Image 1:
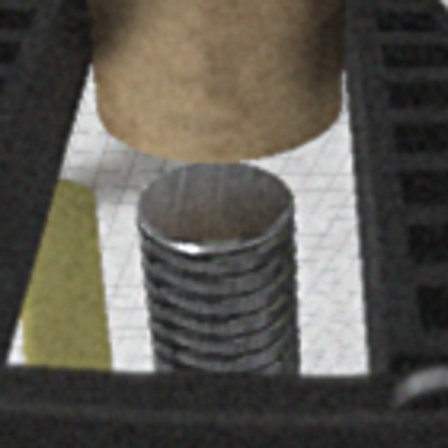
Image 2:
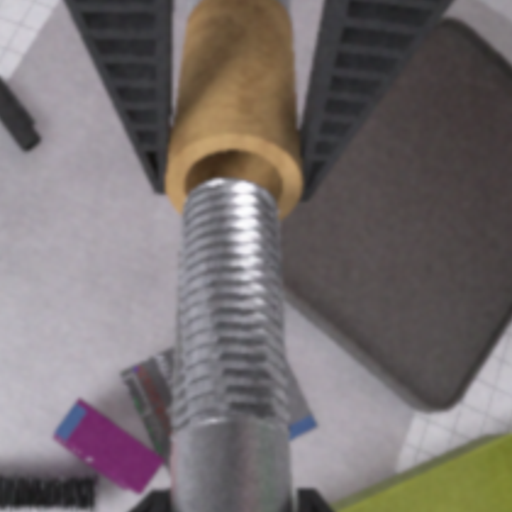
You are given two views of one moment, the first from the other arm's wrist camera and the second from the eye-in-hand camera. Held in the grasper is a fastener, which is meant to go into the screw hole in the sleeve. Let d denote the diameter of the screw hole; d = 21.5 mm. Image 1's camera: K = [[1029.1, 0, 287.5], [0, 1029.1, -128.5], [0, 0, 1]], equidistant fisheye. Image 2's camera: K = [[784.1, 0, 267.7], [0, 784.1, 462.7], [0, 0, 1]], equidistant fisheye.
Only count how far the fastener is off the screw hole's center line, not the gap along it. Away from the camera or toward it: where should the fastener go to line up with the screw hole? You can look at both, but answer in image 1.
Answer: Away from it
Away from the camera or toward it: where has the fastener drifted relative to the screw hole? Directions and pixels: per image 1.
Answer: Toward it
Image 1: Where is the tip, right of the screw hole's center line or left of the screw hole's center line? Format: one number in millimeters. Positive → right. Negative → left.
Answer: -1
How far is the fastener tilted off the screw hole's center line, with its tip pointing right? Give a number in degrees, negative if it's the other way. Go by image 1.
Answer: -1
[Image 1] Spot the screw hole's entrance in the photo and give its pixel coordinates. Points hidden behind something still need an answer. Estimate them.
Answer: (219, 100)
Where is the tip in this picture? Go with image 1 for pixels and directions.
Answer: (214, 198)
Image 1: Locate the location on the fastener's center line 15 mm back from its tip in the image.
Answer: (221, 295)
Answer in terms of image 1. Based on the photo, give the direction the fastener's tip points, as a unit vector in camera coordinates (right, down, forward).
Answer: [-0.03, -0.97, -0.25]
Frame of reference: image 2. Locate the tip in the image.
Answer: (229, 211)
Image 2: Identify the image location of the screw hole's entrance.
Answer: (233, 186)
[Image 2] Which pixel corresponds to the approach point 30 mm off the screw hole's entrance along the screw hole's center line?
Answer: (230, 291)
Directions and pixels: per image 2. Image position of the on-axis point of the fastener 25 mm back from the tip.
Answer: (229, 305)
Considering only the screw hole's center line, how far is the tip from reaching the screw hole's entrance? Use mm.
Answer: 12 mm
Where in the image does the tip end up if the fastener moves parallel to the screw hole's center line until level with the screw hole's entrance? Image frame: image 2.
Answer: (231, 173)
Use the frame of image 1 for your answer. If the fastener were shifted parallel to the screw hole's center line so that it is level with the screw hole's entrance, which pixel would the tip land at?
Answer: (211, 114)
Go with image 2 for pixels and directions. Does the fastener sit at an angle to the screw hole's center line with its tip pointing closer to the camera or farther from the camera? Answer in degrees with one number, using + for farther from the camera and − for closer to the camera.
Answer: 0
